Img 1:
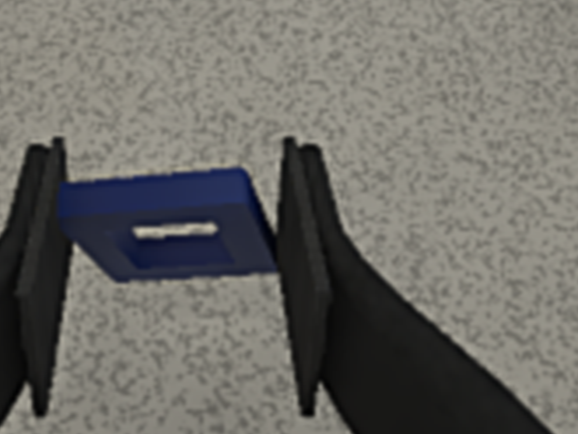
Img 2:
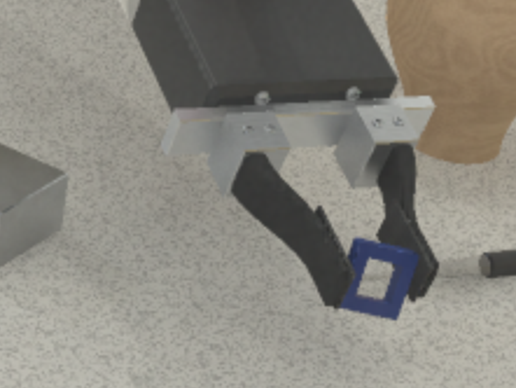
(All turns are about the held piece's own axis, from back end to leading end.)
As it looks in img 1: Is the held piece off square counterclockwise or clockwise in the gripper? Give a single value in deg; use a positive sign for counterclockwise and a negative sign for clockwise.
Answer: 15
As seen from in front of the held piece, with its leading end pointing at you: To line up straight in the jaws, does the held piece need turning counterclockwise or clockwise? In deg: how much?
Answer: Counterclockwise, 15 degrees
